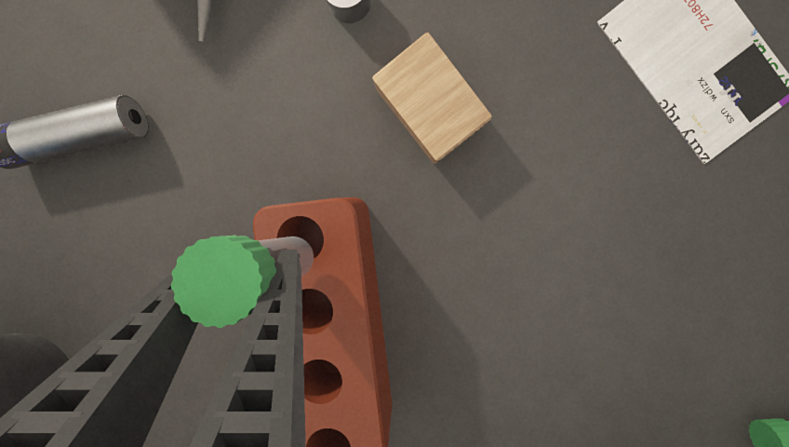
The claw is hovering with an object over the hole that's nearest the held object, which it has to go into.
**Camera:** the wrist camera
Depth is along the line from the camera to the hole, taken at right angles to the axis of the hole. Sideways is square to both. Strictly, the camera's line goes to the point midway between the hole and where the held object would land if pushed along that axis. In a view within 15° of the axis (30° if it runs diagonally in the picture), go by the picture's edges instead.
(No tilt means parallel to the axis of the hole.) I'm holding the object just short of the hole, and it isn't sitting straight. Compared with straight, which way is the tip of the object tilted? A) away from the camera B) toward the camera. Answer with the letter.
A

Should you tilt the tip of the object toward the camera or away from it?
toward

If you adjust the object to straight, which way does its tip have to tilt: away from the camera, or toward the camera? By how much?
Toward the camera, 4 degrees

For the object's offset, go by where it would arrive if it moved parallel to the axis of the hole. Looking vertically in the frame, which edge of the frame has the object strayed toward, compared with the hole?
The bottom edge

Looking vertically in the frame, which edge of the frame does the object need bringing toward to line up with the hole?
The top edge

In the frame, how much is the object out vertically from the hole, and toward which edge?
5.0 mm, toward the bottom edge

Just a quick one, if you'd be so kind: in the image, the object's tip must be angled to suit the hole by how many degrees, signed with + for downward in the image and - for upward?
-3°

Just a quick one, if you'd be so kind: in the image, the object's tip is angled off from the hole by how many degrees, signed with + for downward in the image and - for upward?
+3°

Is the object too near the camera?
No

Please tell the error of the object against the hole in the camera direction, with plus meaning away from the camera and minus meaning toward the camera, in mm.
+2.3 mm

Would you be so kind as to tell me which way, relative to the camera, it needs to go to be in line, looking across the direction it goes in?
Toward the camera
